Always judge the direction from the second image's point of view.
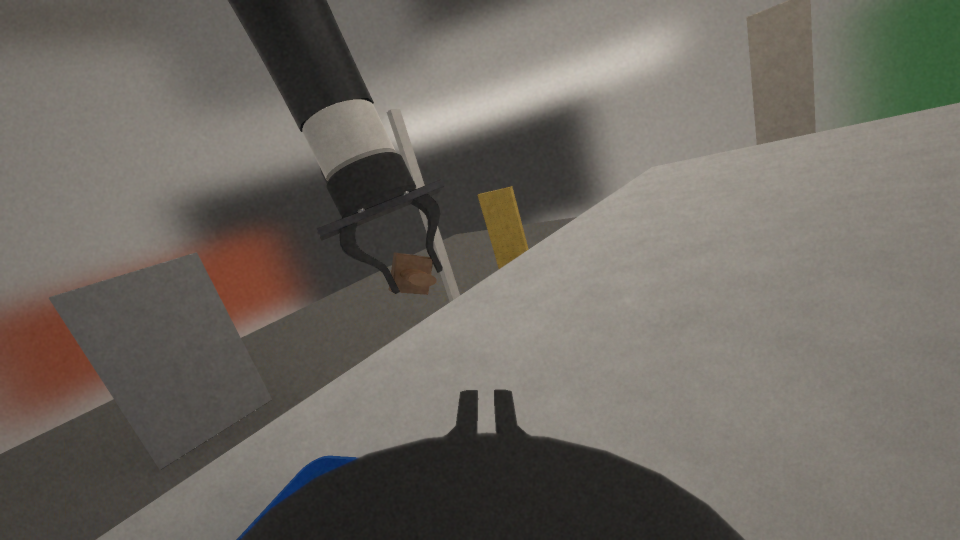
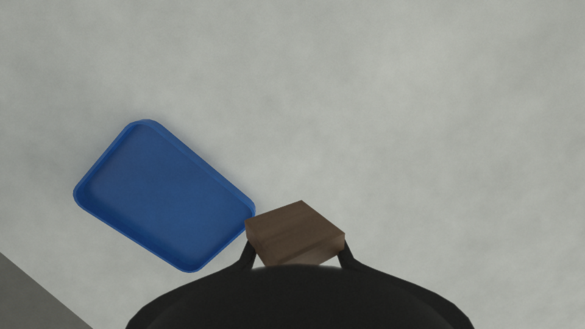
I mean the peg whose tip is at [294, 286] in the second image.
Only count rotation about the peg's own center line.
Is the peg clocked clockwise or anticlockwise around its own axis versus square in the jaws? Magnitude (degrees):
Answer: 32° anticlockwise

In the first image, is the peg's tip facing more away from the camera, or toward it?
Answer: toward
